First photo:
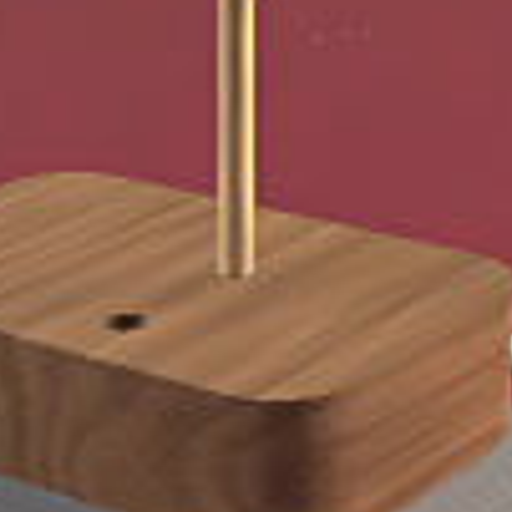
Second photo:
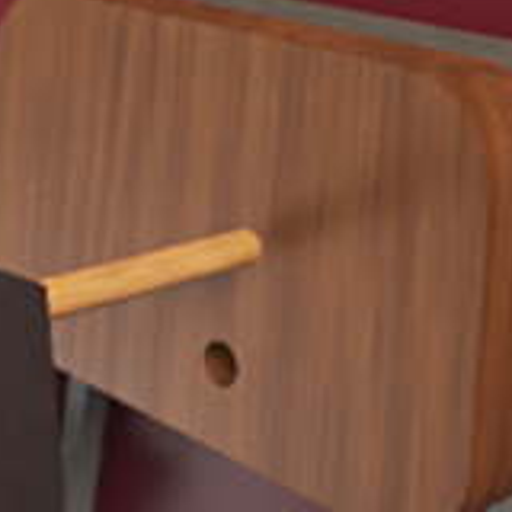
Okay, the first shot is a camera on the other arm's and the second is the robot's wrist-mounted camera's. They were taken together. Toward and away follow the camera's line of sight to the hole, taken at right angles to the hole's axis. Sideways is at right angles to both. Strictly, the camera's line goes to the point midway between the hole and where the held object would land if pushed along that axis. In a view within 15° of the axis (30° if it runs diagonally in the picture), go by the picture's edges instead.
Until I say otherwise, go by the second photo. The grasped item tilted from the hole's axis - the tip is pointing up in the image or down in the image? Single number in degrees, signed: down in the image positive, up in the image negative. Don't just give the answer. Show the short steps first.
Tip at (248, 246)
30 mm back along its center line: (91, 287)
If it were straight, that would be at (86, 279)
The difference has a component of 9.6 px down in the image
At about 9.32 px/mm, that's 9.6 / 9.32 = 1.0 mm
Its tail end leans asin(1.0 / 30) = 2° that way, so its tip points up in the image
Answer: -2
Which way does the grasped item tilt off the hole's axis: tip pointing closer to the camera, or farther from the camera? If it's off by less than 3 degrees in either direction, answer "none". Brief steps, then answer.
Tip at (248, 246)
30 mm back along its center line: (91, 287)
If it were straight, that would be at (86, 279)
The difference has a component of 3.3 px closer to the camera
At about 6.02 px/mm, that's 3.3 / 6.02 = 0.5 mm
Its tail end leans asin(0.5 / 30) = 1° that way, so its tip points farther from the camera
Answer: none
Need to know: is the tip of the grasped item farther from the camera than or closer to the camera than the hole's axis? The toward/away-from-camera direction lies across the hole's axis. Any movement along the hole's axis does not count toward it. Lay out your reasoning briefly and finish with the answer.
The second photo: tip at (248, 246), hole at (220, 363)
The first photo: tip at (235, 273), hole at (124, 322)
Let g be the gap along the axis, d the offset away from the second photo's camera, and s the offset downward in the second photo
s ≈ -12.9 mm
In the second photo it looks -8.0 mm out along the axis: 0.67 g + 0.75 d + 0.04 s = -8.0
In the first photo it looks 14.5 mm across the axis (right is positive): -0.98 d - 0.22 s = 14.5
Solving: g = 2.2 mm, d = -11.9 mm
Answer: Closer
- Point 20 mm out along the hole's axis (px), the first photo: (118, 165)
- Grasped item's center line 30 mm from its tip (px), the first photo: (235, 37)
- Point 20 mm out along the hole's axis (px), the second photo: (116, 393)
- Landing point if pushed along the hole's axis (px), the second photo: (258, 244)
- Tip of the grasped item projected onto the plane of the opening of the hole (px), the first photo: (235, 288)
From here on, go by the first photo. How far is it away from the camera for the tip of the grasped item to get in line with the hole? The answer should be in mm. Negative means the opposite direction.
-10.3
